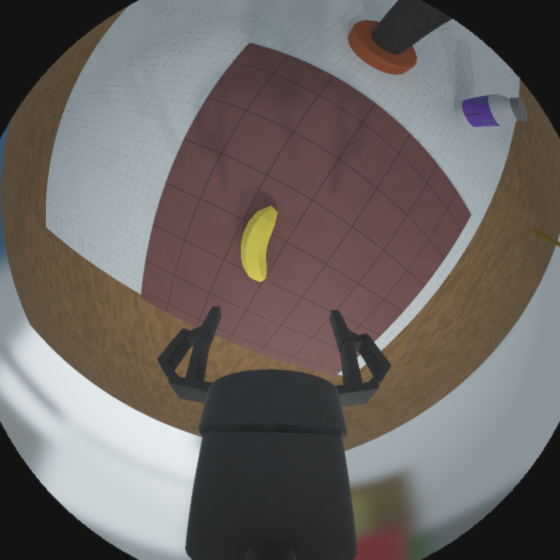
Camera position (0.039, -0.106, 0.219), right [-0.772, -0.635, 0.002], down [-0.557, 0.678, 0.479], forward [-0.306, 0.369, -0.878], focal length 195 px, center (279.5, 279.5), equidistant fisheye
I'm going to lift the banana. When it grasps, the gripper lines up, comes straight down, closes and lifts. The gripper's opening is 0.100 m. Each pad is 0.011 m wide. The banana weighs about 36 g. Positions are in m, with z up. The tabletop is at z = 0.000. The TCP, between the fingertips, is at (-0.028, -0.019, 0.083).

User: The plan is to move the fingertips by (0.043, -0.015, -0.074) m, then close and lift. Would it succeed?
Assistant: Yes

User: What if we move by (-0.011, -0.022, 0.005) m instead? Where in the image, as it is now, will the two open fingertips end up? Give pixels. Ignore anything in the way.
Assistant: (242, 307) and (356, 309)

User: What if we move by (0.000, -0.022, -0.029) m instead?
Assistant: (239, 280) and (339, 282)

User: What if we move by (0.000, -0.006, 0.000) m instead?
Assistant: (224, 307) and (335, 310)

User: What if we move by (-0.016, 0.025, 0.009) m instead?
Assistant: (221, 340) and (324, 343)

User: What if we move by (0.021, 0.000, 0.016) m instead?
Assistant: (195, 309) and (317, 314)

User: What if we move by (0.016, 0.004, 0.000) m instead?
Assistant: (203, 305) and (314, 309)

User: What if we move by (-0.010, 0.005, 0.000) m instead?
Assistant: (227, 320) and (333, 322)

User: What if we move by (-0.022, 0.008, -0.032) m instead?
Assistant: (241, 308) and (332, 310)
